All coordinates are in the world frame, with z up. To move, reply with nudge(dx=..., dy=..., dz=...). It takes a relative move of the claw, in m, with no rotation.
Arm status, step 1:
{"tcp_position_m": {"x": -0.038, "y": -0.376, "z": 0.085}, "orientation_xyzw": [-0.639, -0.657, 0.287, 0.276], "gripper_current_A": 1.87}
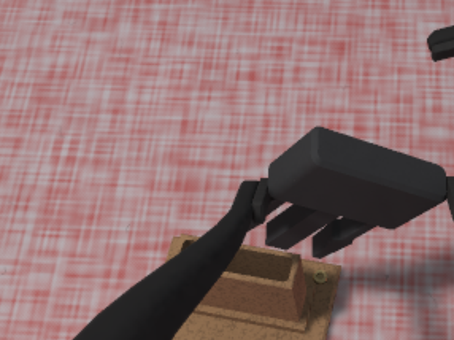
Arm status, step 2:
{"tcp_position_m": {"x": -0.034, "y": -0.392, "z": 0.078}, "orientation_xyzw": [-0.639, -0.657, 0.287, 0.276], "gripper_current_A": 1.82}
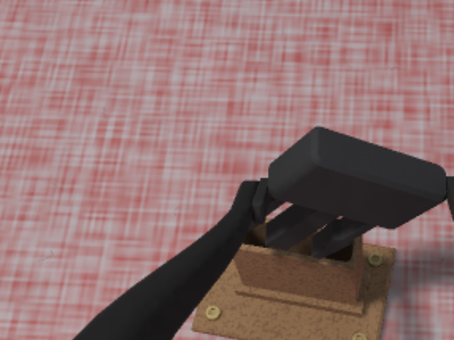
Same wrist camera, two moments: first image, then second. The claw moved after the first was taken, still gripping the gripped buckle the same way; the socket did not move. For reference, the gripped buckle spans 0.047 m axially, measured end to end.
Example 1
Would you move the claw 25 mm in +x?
nudge(dx=0.025, dy=0.000, dz=0.000)
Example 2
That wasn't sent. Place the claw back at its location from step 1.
nudge(dx=-0.004, dy=0.016, dz=0.007)
